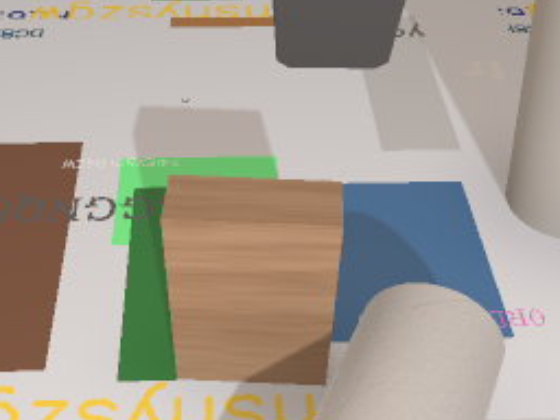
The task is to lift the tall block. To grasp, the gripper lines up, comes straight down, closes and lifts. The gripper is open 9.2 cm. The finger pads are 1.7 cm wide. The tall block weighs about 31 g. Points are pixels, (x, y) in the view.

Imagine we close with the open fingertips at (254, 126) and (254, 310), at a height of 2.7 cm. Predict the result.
A finger hits the tall block on the way in.
